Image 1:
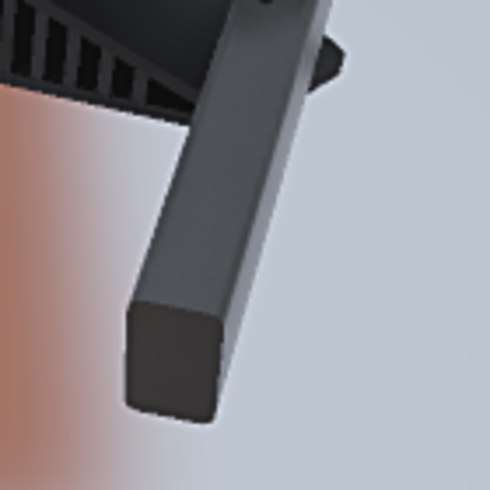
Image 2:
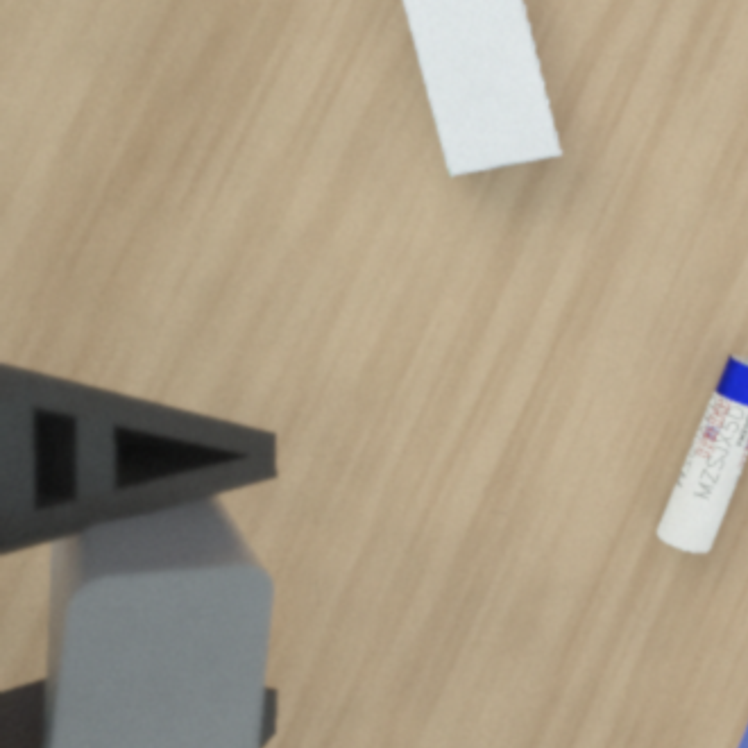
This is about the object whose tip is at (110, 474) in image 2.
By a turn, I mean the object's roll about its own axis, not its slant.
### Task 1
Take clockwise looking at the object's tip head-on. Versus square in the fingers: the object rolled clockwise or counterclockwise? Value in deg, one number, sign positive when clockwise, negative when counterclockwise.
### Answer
-5
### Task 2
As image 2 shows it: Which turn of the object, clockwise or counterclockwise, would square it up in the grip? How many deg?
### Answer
Counterclockwise, 5 degrees
